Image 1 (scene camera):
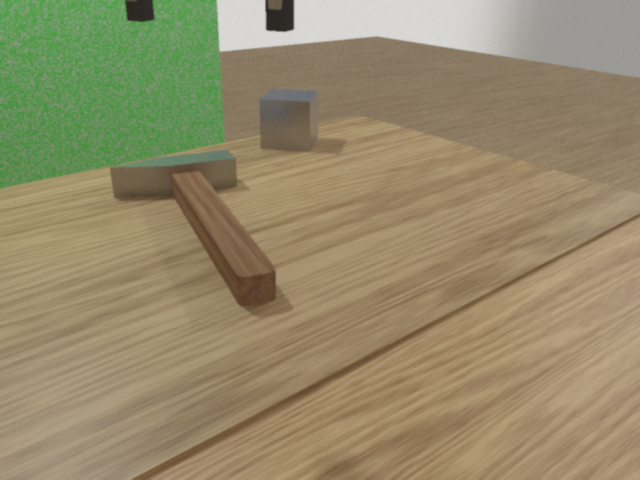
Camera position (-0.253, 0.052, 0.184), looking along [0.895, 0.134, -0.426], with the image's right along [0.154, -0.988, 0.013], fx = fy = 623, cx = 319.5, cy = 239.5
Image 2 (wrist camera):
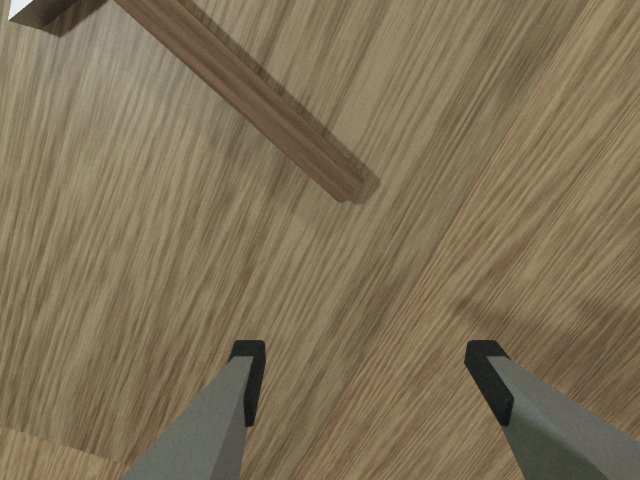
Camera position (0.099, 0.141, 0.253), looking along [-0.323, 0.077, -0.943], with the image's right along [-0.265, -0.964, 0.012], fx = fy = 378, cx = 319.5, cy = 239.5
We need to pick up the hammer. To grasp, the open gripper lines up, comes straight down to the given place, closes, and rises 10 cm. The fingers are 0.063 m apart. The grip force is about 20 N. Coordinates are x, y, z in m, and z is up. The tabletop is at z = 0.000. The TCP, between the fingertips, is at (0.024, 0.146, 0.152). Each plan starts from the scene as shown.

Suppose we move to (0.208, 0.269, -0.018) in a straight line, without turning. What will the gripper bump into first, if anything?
The hammer

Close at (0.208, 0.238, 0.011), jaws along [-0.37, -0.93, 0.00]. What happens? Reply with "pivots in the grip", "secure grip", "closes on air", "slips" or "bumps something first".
secure grip

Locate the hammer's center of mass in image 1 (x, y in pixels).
(188, 178)

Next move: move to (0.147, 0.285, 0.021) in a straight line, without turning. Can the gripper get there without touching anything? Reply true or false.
true
